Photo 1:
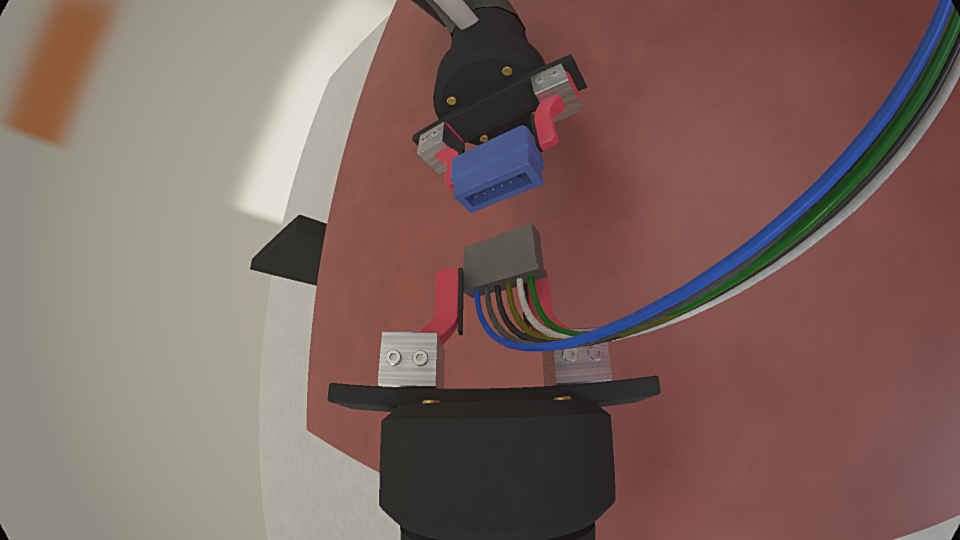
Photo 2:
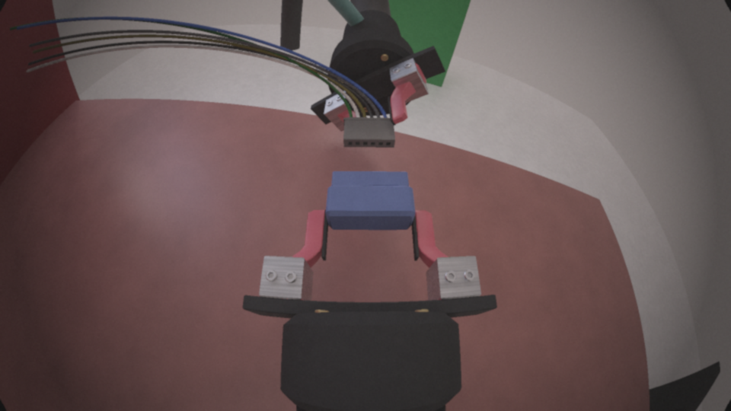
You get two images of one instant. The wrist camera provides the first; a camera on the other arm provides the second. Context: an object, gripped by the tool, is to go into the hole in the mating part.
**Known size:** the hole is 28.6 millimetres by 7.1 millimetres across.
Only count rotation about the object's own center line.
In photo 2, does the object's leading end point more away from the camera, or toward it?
toward
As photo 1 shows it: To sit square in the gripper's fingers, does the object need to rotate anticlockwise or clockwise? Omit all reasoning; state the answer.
clockwise
